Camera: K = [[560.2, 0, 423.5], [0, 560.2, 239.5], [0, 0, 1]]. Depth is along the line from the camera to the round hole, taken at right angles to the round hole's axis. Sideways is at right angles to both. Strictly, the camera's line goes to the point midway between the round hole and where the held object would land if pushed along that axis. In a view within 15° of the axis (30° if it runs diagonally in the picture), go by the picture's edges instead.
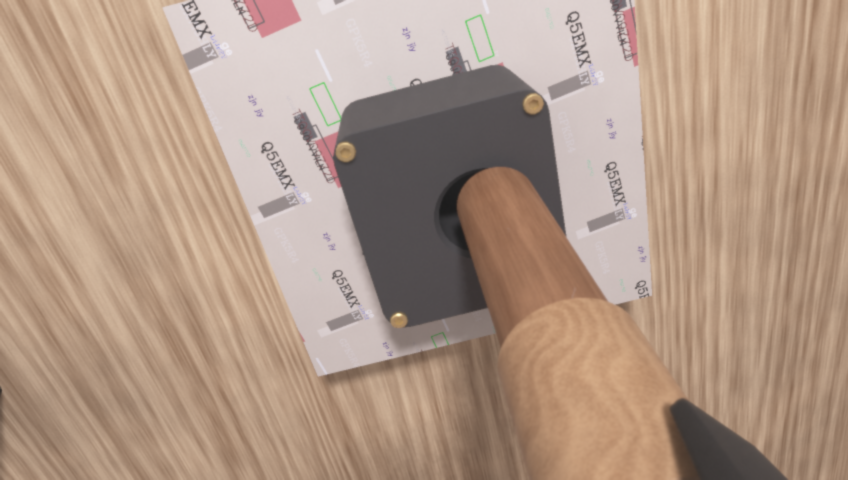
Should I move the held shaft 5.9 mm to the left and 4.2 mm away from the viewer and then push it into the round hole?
No. Tilt the held shaft's back end 2° toward the viewer, pivoting on its tip. Then make that move, and push it straight in.
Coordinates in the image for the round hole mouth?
(483, 215)
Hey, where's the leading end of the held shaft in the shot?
(496, 204)
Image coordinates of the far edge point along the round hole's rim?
(499, 250)
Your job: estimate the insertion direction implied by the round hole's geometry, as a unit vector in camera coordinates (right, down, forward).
[-0.08, -0.44, 0.89]
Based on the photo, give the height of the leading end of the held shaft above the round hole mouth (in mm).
4.7 mm
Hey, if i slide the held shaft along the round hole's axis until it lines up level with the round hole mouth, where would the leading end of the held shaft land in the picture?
(493, 199)
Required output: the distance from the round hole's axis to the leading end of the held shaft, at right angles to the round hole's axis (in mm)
7.2 mm
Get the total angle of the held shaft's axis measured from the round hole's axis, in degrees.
2°
